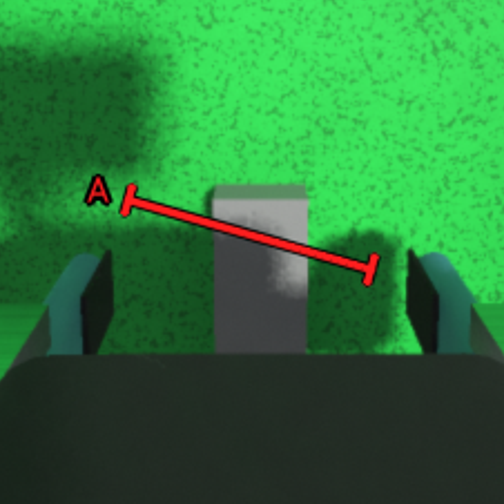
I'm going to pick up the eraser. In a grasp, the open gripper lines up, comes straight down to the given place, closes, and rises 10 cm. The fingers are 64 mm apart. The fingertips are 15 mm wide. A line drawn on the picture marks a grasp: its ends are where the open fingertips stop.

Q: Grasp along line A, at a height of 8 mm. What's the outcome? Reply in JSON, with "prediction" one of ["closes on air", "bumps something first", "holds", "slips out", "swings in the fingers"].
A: {"prediction": "holds"}
